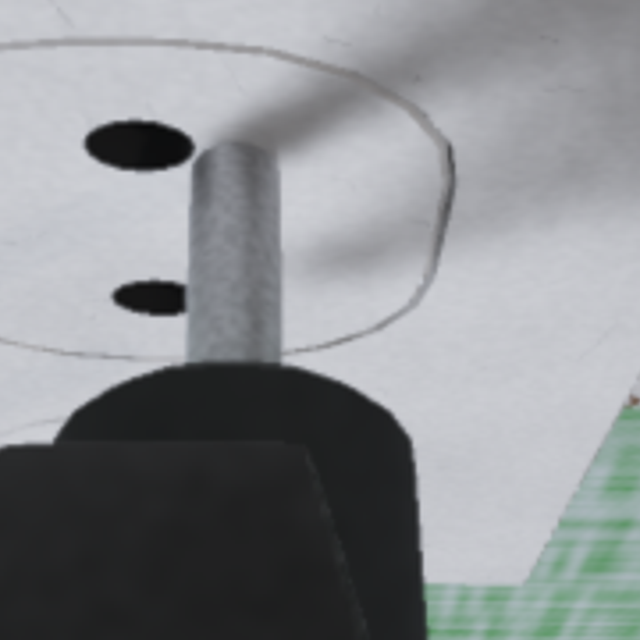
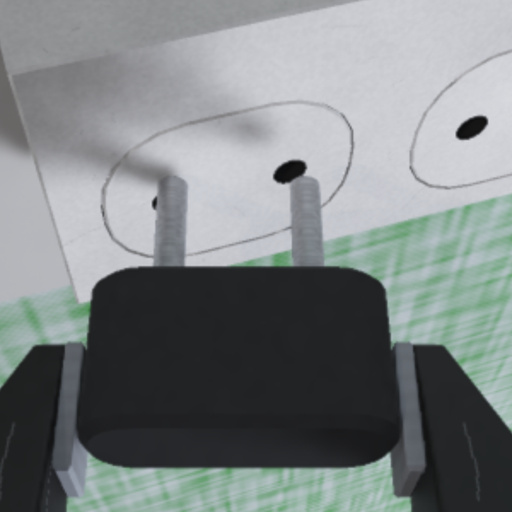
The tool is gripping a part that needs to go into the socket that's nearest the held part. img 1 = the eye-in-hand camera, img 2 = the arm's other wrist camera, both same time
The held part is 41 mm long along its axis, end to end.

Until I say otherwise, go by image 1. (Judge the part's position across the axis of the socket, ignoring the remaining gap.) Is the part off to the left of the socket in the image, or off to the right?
It's off to the right.
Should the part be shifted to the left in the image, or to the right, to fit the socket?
It should be shifted to the left.
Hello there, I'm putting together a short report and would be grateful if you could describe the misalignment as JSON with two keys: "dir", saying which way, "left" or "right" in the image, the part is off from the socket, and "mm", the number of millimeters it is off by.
{"dir": "right", "mm": 4.7}
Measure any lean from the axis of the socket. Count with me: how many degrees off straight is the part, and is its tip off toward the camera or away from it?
17 degrees, away from the camera.
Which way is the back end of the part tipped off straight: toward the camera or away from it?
The back end is tipped toward the camera.
